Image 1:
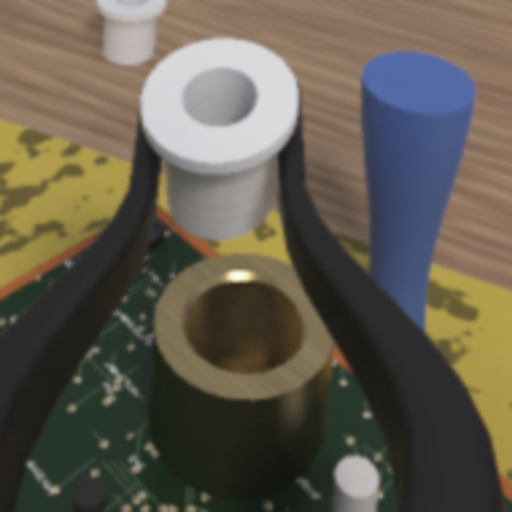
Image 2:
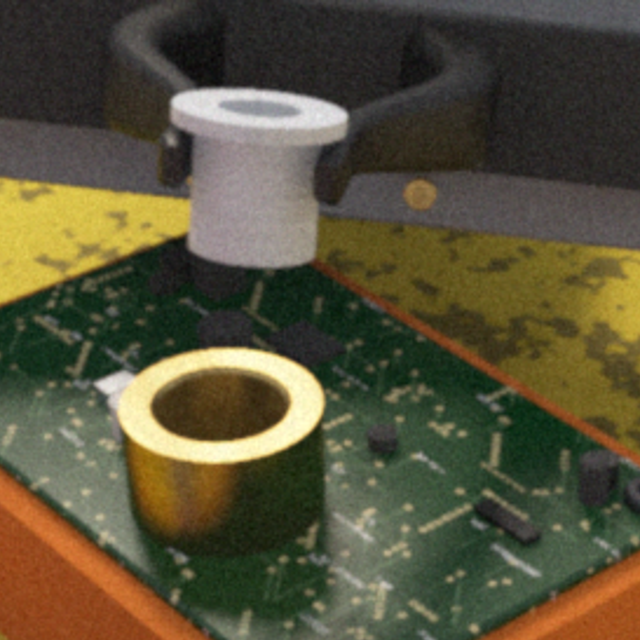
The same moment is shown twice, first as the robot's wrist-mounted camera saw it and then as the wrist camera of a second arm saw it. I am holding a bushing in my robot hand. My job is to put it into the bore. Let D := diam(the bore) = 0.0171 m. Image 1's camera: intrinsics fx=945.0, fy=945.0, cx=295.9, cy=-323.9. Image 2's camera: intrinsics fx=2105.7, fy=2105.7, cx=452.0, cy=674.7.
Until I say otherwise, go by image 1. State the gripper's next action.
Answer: Swing the bushing's back end 3.6 deg right and 14.8 deg away from the camera, pivoting on its leading end. Shift the bushing 4.8 mm right and 1.9 mm away from the camera. Then push it straight in.
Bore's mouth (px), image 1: [245, 319]
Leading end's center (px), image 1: [221, 188]
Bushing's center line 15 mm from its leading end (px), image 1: [220, 108]
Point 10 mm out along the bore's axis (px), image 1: [250, 257]
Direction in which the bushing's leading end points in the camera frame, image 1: [-0.02, 0.93, 0.37]
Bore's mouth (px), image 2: [221, 403]
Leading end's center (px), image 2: [251, 249]
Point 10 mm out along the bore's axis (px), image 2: [216, 336]
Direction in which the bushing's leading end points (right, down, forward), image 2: [-0.10, 0.89, 0.44]
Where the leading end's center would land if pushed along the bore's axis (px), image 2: [260, 398]
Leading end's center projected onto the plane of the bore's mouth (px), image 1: [211, 327]
